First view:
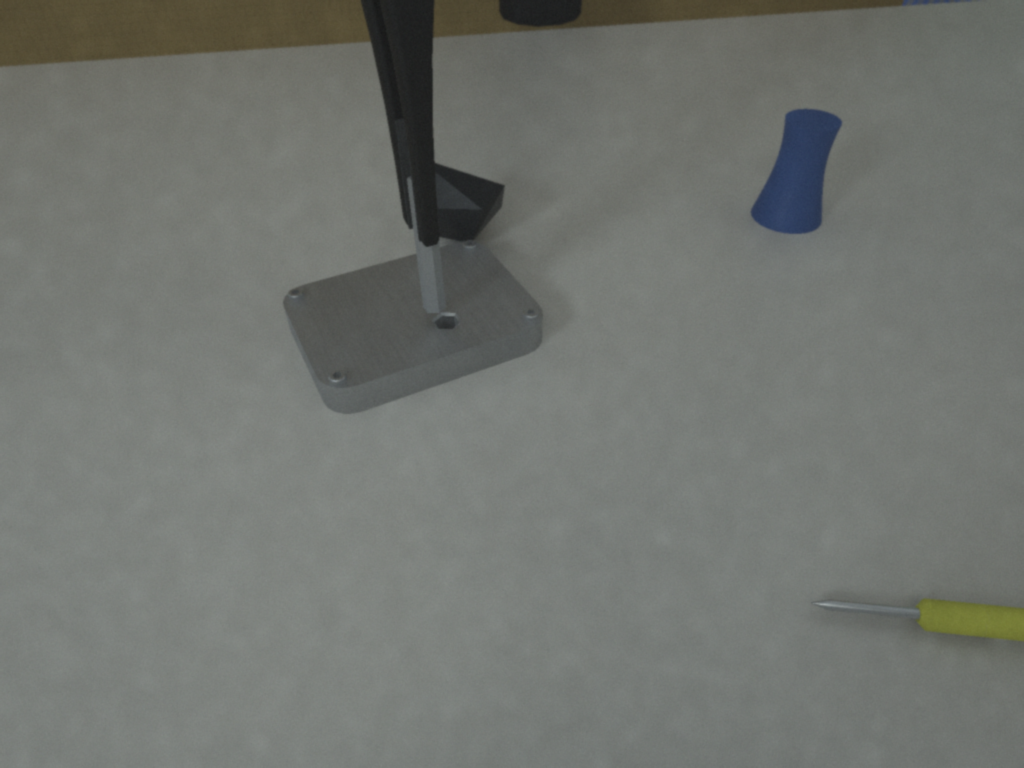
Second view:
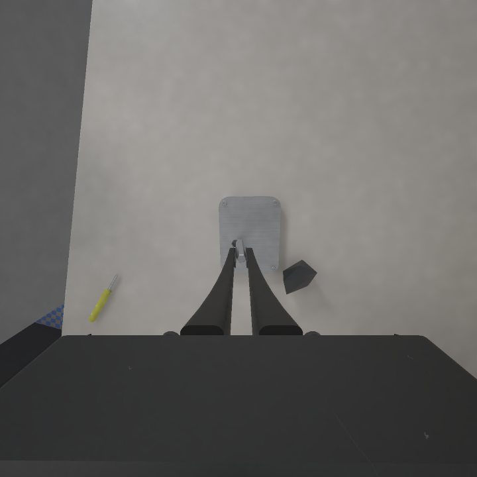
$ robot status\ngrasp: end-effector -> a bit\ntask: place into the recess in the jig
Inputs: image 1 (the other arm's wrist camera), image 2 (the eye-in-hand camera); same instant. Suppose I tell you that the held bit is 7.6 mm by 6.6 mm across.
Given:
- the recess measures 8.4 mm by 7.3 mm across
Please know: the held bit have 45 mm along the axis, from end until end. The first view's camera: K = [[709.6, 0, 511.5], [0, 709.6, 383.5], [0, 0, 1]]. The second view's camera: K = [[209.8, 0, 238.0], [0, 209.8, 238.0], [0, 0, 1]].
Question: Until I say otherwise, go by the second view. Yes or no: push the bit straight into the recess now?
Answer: No. Swing the bit's tail end 4° left, pivoting on its tip. Move the bit 3.3 mm left and 3.0 mm away from the camera. Then guide it straight in.
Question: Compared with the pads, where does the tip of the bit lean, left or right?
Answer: left
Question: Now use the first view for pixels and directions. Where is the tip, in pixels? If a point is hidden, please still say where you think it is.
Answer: [434, 308]
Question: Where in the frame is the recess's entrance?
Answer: [446, 320]
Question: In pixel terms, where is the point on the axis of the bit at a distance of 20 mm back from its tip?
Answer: [428, 254]
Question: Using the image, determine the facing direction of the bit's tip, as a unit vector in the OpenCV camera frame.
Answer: [0.03, 0.77, 0.64]
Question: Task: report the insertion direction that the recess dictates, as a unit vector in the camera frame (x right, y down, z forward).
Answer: [0.01, 0.73, 0.68]
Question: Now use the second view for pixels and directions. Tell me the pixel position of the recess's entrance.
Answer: [236, 243]
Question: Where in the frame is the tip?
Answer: [239, 242]
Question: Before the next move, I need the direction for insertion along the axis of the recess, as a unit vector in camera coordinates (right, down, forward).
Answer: [0.04, -0.25, 0.97]
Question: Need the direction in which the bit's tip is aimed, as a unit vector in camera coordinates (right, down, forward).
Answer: [-0.02, -0.26, 0.97]
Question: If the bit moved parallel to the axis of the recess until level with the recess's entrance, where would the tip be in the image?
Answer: [239, 241]
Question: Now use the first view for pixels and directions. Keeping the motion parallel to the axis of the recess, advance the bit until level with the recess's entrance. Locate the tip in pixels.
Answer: [435, 316]
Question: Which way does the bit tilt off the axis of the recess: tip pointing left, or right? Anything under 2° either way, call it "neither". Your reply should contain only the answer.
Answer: neither
